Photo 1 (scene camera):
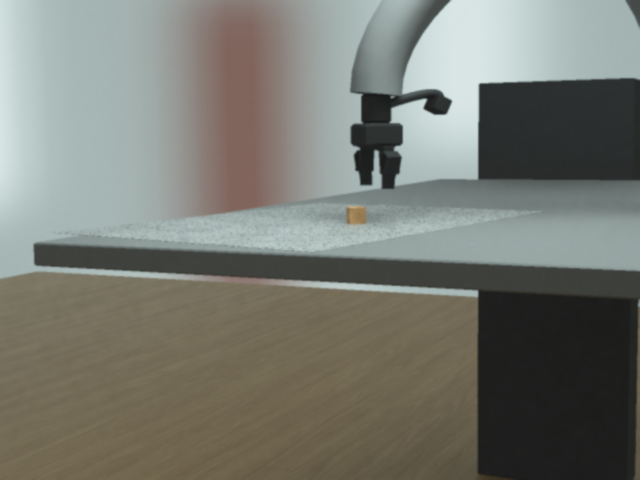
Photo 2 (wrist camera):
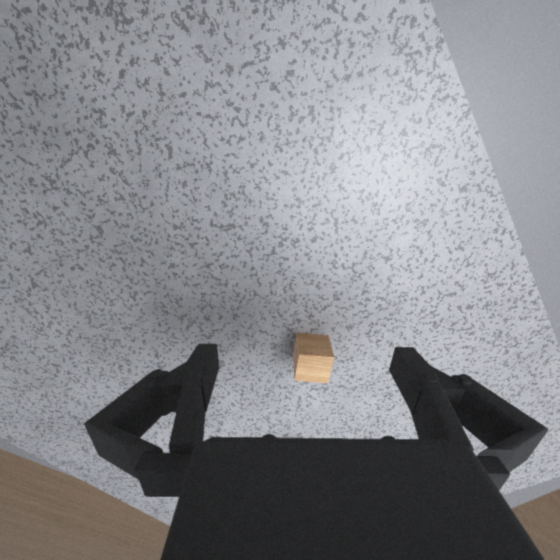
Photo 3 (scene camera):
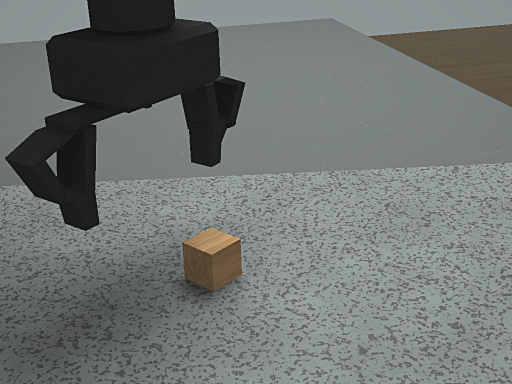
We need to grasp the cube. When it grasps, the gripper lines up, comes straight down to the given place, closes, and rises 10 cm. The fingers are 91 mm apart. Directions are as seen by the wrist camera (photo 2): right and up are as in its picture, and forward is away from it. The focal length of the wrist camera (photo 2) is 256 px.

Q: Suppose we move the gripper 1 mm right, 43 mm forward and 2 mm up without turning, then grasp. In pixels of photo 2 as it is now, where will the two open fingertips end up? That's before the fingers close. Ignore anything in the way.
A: (234, 334) and (366, 336)

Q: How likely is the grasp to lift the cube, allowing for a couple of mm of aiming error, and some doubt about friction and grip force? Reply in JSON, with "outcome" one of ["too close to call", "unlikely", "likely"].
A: {"outcome": "unlikely"}

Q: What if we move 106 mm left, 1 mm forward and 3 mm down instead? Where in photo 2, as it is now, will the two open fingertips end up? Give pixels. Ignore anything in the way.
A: (18, 361) and (191, 364)

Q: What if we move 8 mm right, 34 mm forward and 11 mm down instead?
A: (243, 357) and (381, 359)
